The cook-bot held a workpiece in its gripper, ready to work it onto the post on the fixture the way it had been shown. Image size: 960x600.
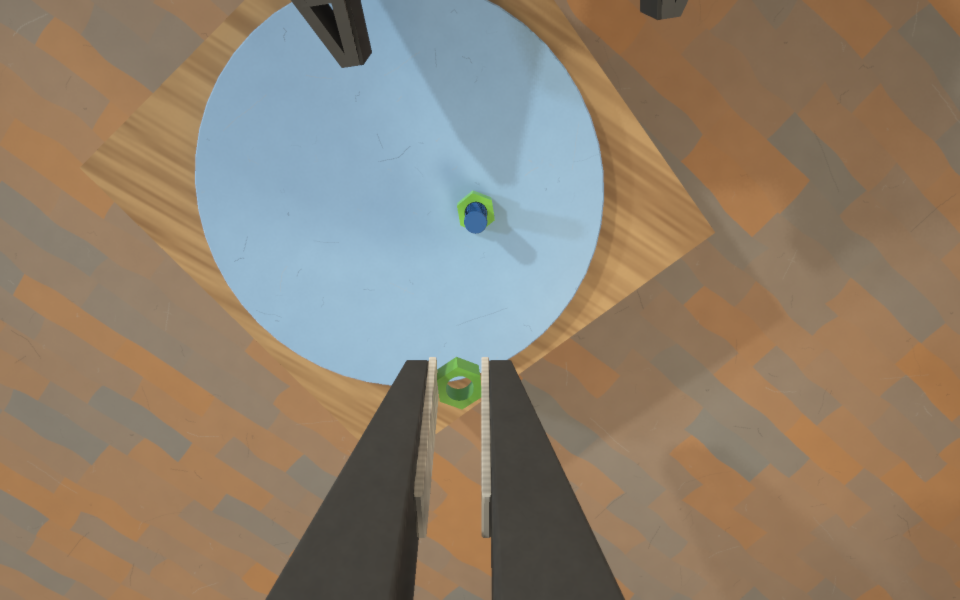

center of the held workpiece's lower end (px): [458, 377]
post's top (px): [475, 222]
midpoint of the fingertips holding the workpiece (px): [459, 376]
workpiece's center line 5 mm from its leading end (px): [459, 388]
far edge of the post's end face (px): [474, 234]

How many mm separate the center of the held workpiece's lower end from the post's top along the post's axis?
Hard to tell from nearly end-on: roughly 21 to 37 mm. A side view would help.
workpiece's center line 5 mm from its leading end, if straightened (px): [458, 387]
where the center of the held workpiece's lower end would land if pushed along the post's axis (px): [461, 335]

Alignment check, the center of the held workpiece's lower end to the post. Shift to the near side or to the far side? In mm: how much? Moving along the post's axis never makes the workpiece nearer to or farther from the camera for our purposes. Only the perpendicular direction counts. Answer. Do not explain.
near side, 31.1 mm

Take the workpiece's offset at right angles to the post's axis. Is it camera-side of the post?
No.

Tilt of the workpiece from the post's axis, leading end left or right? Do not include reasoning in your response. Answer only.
left
